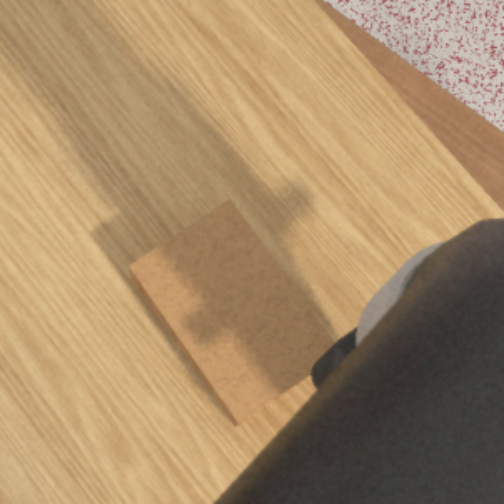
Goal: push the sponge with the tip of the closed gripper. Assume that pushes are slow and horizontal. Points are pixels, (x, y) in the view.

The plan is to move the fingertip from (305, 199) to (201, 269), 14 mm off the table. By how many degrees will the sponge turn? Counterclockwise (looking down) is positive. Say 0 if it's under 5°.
33
